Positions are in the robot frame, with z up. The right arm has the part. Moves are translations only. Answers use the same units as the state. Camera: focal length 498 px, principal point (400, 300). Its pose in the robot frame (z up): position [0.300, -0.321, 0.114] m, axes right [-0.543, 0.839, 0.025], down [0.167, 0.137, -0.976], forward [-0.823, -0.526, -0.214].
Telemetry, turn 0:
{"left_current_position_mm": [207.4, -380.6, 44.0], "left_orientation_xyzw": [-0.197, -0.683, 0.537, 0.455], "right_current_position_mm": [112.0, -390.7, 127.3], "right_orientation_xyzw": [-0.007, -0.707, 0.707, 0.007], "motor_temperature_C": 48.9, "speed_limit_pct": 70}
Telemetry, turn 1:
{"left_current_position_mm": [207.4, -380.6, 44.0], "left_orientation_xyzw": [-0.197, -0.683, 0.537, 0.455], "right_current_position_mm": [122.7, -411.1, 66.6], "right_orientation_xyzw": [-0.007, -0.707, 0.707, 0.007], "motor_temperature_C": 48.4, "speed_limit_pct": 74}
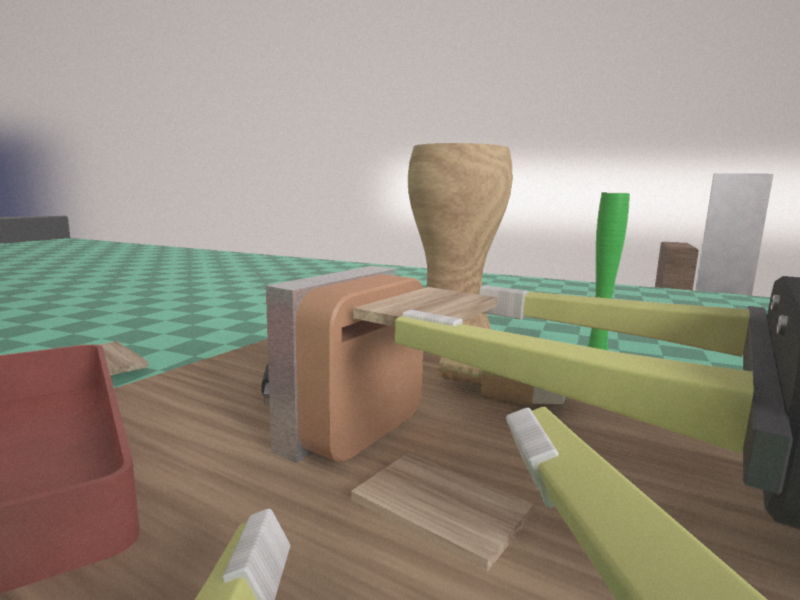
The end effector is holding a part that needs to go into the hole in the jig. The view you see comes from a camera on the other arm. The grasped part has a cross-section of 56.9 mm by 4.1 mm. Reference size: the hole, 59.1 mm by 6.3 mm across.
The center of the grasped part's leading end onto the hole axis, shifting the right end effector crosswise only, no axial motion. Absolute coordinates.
[125.4, -411.1, 58.0]
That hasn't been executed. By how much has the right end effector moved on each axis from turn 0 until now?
[10.7, -20.4, -60.7]
